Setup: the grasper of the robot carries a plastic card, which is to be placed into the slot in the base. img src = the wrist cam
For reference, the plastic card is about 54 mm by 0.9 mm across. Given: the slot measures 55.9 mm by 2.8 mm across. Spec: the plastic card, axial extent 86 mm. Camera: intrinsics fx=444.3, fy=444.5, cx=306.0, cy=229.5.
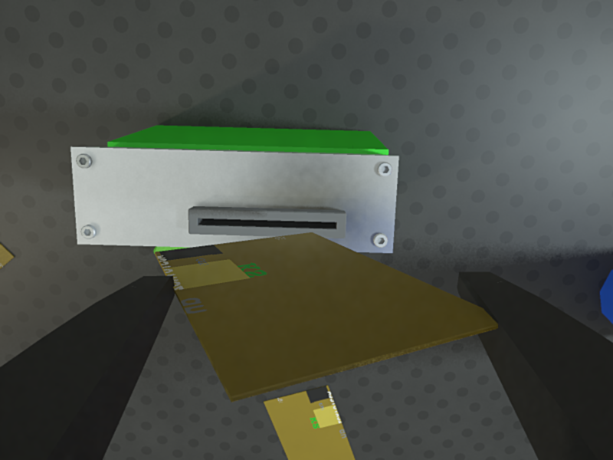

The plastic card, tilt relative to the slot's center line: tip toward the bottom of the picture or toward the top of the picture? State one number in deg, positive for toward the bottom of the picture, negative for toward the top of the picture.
-1.3
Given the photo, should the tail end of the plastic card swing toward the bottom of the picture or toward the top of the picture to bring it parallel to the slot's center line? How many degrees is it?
1.3° up
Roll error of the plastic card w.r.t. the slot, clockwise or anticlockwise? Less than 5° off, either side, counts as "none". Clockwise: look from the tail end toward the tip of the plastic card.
none
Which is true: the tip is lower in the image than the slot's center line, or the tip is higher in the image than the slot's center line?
Lower
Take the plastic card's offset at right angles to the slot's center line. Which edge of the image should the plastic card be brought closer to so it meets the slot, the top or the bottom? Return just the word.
top
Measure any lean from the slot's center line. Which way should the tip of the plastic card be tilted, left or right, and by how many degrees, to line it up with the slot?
Right, 25.7 degrees
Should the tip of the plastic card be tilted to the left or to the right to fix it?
The tip should be tilted to the right.
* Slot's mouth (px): (267, 223)
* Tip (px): (239, 242)
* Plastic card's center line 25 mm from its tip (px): (264, 261)
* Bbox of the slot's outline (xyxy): [197, 218, 336, 229]
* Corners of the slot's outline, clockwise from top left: (197, 218), (336, 222), (336, 229), (197, 225)
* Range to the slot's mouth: 17.9 cm
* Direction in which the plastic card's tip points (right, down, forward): [-0.43, -0.19, 0.88]
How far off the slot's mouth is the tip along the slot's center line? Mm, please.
Hard to tell from nearly end-on: about 18 to 37 mm. A look from the side would settle it.
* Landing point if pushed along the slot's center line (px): (251, 226)
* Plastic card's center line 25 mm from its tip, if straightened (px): (224, 261)
